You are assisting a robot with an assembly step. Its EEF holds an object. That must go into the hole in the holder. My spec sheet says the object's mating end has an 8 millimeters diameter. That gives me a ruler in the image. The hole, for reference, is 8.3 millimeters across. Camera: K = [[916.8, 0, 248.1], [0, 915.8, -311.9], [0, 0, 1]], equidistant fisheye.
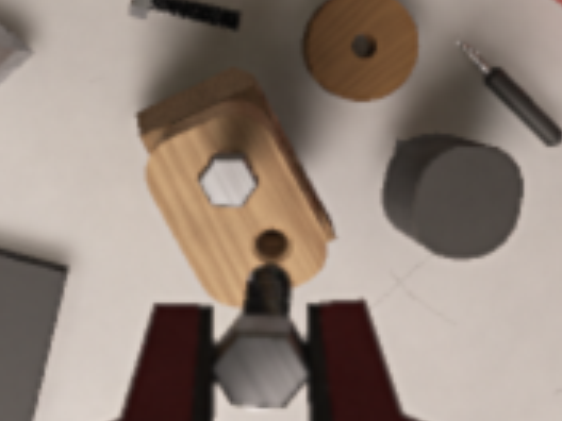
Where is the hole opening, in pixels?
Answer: (272, 245)
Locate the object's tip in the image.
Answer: (269, 282)
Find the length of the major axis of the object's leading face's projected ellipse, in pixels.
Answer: 45 px
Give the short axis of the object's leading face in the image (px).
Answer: 39 px
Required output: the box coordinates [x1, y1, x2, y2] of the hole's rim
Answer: [255, 230, 288, 259]
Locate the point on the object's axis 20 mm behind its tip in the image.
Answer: (265, 324)
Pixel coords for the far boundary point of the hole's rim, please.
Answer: (272, 259)
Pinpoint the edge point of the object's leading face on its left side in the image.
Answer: (246, 283)
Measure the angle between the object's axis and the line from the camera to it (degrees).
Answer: 20°
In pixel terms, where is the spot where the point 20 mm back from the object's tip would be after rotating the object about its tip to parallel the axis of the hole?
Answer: (271, 324)
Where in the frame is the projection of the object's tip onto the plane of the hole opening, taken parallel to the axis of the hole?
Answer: (264, 187)
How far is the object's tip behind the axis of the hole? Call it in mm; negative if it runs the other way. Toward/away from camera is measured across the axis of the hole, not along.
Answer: -15.7
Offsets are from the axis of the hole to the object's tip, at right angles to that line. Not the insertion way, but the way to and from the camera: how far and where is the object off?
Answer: 15.7 mm too close to the camera
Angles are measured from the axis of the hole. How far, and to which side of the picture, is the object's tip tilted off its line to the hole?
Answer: 3° to the right
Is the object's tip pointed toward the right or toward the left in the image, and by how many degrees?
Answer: Toward the right, 3°
